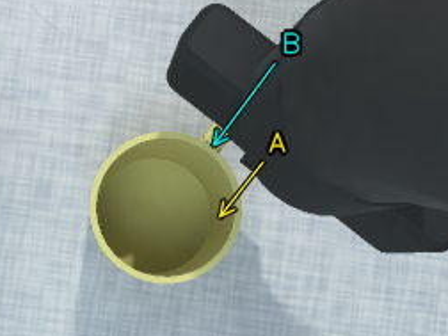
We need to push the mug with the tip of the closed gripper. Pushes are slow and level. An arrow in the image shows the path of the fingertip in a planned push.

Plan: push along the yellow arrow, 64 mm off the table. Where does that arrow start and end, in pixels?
From (263, 162) to (220, 216)

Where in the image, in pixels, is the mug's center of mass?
(163, 204)

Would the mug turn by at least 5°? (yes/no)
yes
